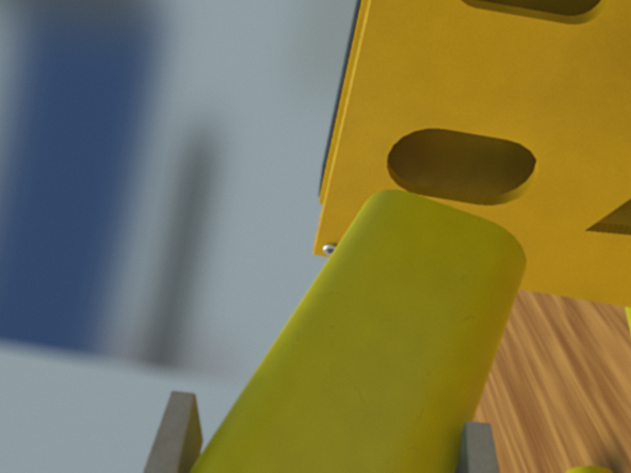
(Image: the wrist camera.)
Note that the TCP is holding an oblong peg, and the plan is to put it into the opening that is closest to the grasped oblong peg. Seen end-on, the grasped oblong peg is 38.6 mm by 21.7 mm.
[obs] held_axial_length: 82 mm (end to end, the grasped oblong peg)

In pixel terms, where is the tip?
[440, 240]
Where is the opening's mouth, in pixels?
[461, 168]
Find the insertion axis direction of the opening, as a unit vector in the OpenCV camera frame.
[0.10, -0.66, 0.74]
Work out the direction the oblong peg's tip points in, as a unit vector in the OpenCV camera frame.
[0.45, -0.56, 0.69]
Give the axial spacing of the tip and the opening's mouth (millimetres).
42
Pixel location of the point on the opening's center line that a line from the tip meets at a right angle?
[473, 286]
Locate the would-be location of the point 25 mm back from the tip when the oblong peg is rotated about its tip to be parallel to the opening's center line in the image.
[446, 333]
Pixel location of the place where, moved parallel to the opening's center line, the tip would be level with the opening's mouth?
[433, 123]
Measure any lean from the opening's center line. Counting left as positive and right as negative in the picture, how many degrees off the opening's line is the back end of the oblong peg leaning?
20.5°
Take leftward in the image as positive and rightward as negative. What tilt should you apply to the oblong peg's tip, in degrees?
20.5°
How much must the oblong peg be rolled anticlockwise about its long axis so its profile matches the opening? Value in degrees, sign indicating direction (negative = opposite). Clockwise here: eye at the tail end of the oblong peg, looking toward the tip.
-6.7
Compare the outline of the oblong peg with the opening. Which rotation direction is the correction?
Clockwise
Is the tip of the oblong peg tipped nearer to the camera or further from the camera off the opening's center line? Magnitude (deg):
6.8° further
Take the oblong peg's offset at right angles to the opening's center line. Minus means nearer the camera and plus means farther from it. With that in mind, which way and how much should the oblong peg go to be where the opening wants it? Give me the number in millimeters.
+17 mm
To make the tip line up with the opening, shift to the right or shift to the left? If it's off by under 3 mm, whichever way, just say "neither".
Right
